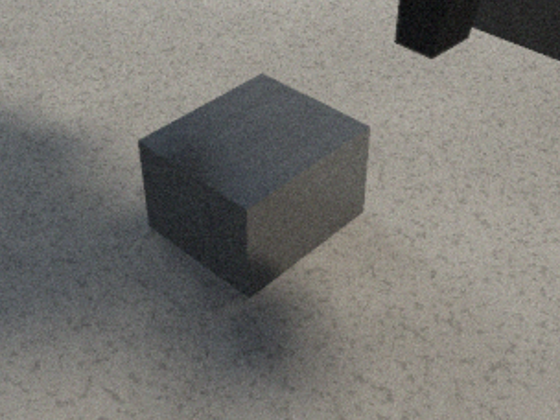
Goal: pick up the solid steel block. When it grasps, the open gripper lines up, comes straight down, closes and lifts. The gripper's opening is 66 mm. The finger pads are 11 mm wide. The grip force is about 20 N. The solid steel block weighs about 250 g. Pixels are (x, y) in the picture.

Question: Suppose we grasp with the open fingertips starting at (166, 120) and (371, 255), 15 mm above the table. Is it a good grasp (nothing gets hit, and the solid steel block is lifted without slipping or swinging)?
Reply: Yes.
